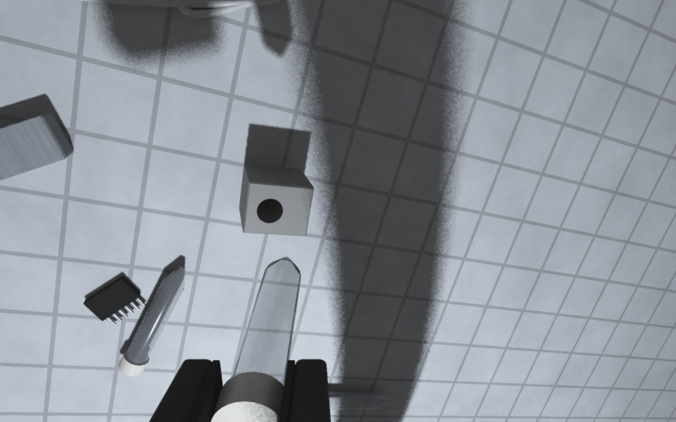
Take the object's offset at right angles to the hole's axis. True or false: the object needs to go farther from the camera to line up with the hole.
True

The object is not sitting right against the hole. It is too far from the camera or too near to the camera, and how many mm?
Too near to the camera, by 7.1 mm.

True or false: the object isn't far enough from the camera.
True

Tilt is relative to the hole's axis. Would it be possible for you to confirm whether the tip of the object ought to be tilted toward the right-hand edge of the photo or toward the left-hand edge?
It ought to be tilted toward the left-hand edge.

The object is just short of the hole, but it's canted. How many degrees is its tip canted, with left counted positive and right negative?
-15°

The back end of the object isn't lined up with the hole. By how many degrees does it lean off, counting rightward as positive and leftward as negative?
-15°
